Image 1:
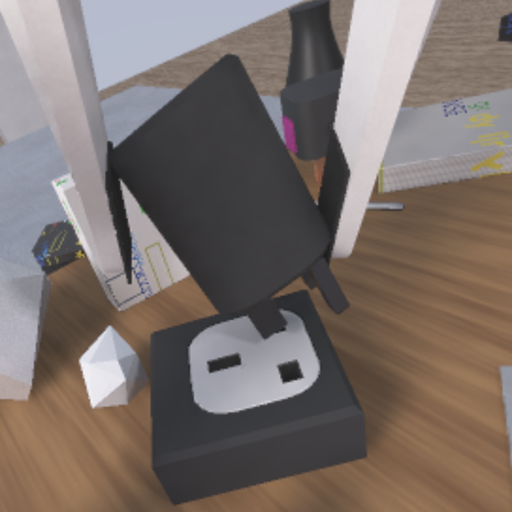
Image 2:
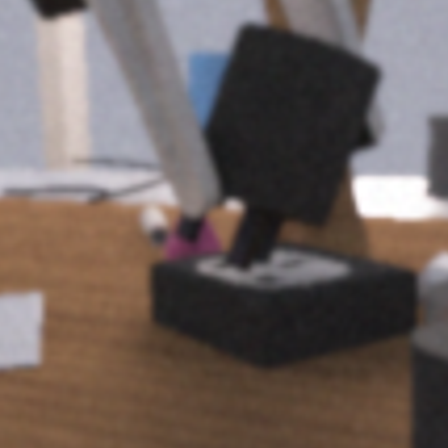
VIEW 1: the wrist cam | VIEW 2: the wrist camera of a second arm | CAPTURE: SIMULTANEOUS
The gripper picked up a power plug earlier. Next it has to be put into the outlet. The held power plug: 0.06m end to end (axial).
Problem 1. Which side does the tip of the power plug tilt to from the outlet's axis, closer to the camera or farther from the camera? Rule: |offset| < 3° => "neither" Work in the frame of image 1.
Closer

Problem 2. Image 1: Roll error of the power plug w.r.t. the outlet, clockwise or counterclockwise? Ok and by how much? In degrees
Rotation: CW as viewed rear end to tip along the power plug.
Counterclockwise, 7°

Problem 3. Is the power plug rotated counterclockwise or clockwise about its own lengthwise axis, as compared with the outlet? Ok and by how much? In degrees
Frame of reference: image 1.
Counterclockwise, 7°

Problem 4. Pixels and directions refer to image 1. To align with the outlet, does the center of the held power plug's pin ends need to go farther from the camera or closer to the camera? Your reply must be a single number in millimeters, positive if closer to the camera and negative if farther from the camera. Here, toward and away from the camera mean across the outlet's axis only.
6.1

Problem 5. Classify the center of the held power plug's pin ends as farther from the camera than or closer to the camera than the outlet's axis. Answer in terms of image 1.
Farther

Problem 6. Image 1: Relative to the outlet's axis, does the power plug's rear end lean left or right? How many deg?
Left, 19°

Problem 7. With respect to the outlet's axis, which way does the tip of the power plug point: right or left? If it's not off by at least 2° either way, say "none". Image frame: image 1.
Right

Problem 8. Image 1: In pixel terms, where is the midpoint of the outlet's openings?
(249, 355)

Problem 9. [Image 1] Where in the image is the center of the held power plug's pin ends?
(297, 315)

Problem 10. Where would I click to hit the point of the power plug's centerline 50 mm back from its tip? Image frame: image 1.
(192, 147)

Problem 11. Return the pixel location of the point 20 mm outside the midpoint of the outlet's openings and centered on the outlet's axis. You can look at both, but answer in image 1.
(233, 296)

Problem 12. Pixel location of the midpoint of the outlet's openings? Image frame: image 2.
(271, 267)

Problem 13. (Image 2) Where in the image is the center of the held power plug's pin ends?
(235, 258)

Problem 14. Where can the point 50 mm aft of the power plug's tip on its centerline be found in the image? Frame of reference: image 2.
(299, 81)

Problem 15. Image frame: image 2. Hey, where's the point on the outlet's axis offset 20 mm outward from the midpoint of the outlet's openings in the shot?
(269, 197)

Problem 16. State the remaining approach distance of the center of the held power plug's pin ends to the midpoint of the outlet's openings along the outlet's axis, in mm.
5.5 mm

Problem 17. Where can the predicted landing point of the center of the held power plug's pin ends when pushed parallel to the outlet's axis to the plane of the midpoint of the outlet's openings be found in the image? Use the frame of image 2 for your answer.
(235, 278)

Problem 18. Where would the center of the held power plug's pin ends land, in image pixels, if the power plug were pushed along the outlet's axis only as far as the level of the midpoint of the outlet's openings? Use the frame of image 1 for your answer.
(300, 330)
